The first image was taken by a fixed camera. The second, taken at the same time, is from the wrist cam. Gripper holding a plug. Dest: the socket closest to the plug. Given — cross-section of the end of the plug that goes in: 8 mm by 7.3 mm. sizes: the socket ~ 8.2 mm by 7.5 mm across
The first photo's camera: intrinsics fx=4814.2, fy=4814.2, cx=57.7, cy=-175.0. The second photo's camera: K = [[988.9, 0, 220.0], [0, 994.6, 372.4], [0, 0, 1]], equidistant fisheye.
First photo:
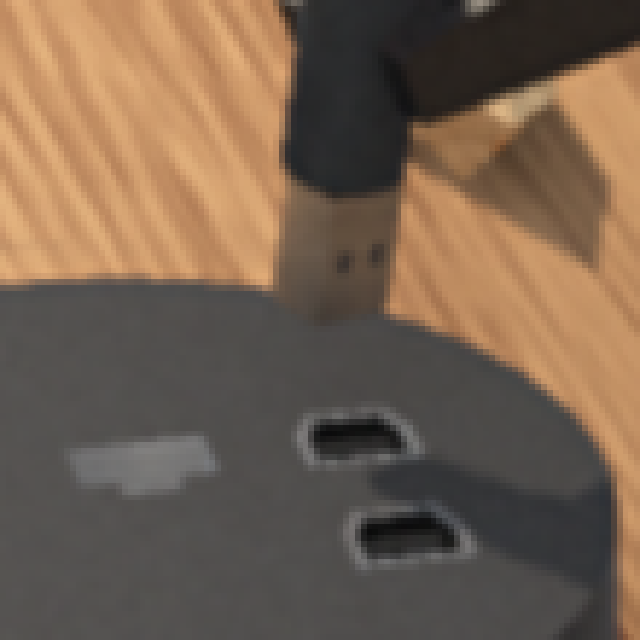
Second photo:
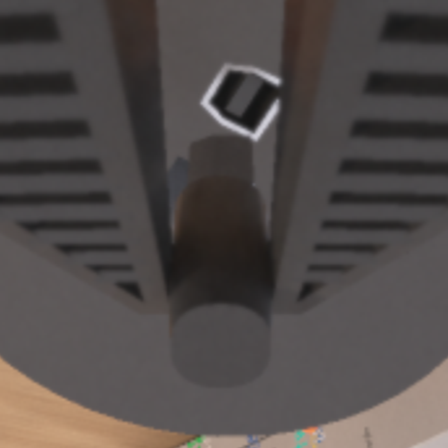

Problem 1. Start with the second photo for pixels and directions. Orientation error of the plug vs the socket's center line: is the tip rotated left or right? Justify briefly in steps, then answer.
Tip at x=220, y=163
30 mm back along its center line: x=220, y=314
If it were straight, that would be at x=194, y=341
The difference has a component of 22.4 px right
At about 10.35 px/mm, that's 22.4 / 10.35 = 2.2 mm
Its rear end leans asin(2.2 / 30) = 4° that way, so its tip points left
=> Left

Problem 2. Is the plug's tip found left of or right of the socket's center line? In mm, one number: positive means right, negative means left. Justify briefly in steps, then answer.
Tip at x=220, y=163, socket at x=243, y=98
Gap along the axis ≈ 12.4 mm
Pushed straight in, it lands at x=228, y=108
Its miss has a component of 13.7 px left
Scale that way ≈ 7.73 px/mm
Offset = 13.7 / 7.73 = 1.8 mm
=> -1.8

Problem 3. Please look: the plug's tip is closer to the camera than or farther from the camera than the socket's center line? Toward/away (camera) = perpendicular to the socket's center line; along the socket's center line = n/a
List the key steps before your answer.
The second photo: tip at x=220, y=163, socket at x=243, y=98
The first photo: tip at x=323, y=303, socket at x=355, y=437
Let g be the gap along the axis, d the offset away from the second photo's camera, and s the offset to the right in the second photo
s ≈ -1.8 mm
In the second photo it looks 8.0 mm out along the axis: 0.53 g + 0.85 d + 0.01 s = 8.0
In the first photo it looks 11.2 mm out along the axis: 0.89 g - 0.25 d - 0.38 s = 11.2
Solving: g = 12.3 mm, d = 1.8 mm
=> Farther

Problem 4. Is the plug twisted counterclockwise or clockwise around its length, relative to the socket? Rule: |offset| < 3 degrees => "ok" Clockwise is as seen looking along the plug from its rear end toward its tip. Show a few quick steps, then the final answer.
Across its tip, its midline runs from x=190, y=163 to x=250, y=163
Matched to the socket, that would run from x=193, y=150 to x=247, y=175
So it's rolled about 28° counterclockwise
=> Counterclockwise

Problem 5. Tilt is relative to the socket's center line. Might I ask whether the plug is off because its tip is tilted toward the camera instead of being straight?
No

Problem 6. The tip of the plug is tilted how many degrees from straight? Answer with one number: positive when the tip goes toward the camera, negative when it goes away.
-7°
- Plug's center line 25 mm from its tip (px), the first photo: x=362, y=29
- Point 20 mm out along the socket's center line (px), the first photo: x=351, y=222
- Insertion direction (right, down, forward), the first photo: [0.04, 0.94, 0.34]
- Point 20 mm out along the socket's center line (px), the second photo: x=232, y=191
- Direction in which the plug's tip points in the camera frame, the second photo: [0.00, -0.65, 0.76]
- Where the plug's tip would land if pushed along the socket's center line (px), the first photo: x=325, y=435

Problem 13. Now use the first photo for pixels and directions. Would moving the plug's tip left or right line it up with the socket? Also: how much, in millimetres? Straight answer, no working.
Right, 2.5 mm

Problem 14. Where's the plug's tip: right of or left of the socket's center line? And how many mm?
Left, 2.5 mm
